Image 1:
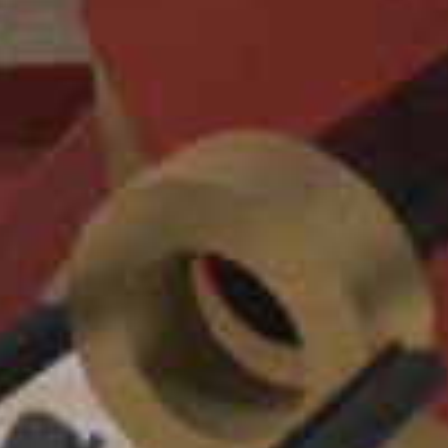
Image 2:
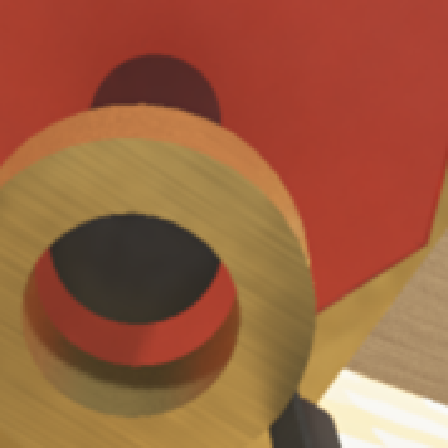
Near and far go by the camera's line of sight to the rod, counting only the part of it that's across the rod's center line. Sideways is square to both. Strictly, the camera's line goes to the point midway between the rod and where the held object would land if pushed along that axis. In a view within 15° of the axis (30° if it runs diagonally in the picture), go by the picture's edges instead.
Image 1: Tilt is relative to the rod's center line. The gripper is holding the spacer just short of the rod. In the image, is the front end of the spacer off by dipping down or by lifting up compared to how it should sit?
up
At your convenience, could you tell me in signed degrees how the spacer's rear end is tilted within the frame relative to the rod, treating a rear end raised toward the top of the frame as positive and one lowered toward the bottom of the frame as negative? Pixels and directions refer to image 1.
-2°
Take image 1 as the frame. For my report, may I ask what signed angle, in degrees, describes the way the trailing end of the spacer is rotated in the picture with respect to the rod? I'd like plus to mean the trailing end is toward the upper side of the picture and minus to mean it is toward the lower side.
-2°
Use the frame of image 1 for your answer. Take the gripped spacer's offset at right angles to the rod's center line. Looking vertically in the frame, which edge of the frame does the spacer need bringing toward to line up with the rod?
The top edge
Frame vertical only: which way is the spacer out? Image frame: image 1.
Toward the bottom
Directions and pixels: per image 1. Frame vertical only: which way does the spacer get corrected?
Toward the top
